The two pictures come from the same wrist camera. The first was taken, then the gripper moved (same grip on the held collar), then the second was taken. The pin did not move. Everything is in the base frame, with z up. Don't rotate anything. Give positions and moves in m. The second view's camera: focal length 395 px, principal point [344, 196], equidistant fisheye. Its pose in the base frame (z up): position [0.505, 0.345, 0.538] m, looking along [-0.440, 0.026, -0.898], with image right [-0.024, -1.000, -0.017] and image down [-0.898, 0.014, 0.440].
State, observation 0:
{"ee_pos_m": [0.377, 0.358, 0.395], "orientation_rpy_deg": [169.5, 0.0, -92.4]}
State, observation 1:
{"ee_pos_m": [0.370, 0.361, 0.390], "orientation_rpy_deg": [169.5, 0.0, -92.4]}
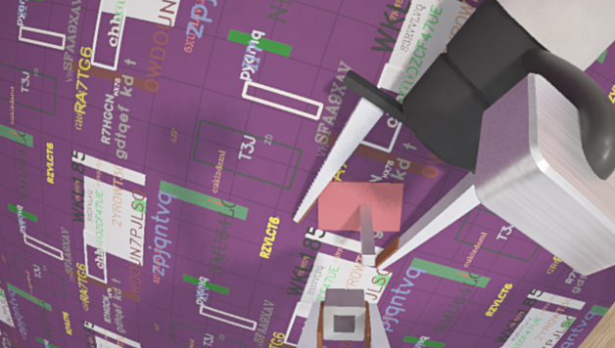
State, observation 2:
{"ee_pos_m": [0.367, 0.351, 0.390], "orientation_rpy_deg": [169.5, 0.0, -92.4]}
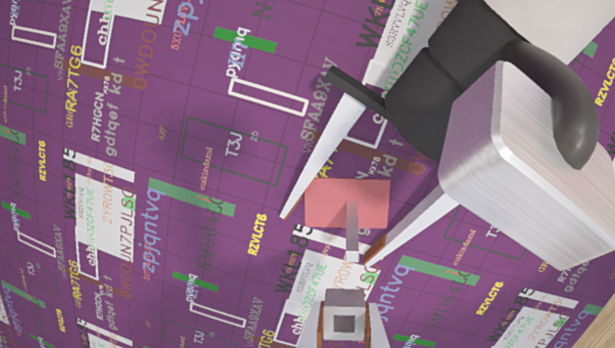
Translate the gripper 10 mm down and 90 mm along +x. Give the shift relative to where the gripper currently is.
[0.090, 0.000, -0.010]

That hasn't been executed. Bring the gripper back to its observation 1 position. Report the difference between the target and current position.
[0.003, 0.010, 0.000]

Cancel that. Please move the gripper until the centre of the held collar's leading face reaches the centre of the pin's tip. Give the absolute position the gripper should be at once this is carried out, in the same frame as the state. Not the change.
[0.368, 0.347, 0.349]
